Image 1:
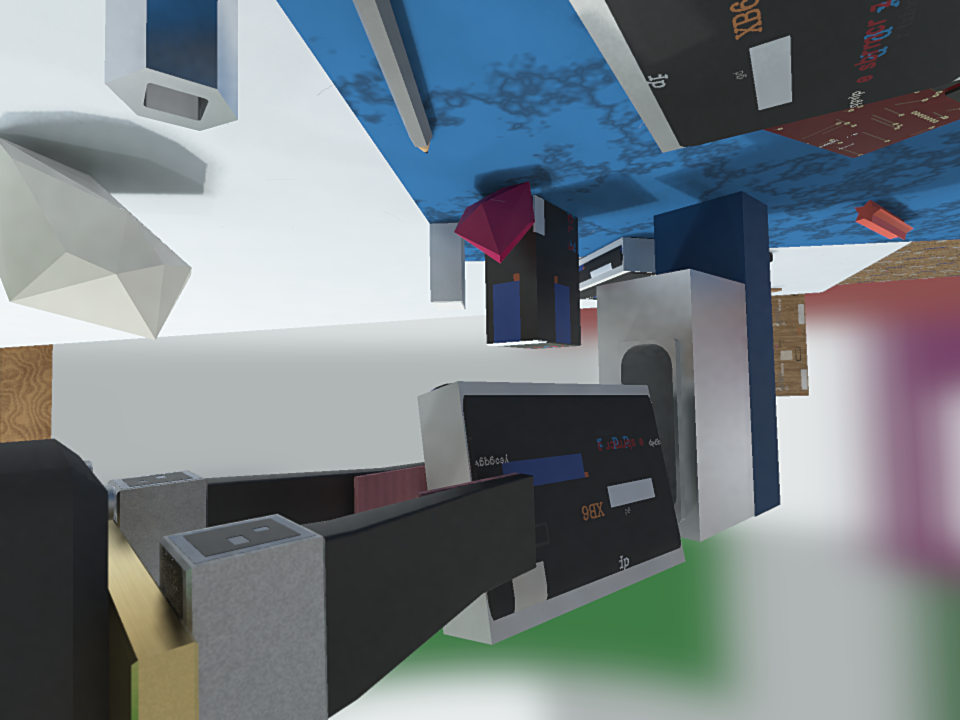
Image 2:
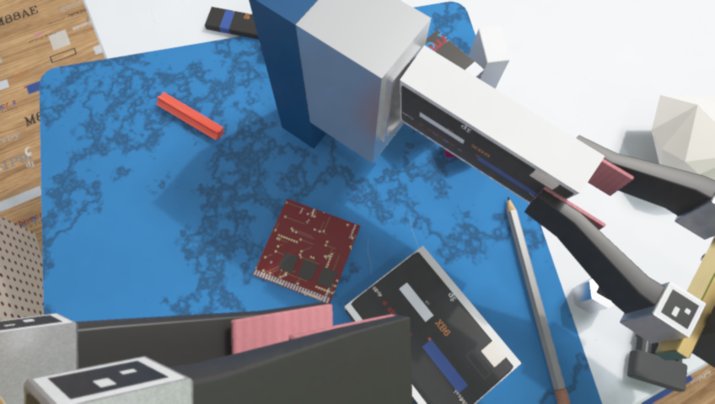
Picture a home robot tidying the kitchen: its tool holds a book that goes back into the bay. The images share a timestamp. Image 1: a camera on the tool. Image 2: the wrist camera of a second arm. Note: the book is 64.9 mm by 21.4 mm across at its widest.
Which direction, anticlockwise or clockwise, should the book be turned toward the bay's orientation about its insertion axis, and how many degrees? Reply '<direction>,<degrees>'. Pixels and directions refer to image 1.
clockwise,12
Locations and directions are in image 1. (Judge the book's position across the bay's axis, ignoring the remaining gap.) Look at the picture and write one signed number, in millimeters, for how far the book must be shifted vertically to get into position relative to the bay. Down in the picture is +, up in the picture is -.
-15.5 mm
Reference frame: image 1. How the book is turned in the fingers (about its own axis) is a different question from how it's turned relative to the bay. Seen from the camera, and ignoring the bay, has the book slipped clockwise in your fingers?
No
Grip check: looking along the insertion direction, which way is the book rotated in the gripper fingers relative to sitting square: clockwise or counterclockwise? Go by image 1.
Counterclockwise
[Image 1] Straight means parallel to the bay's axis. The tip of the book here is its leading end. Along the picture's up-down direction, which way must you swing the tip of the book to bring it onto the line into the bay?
Upward
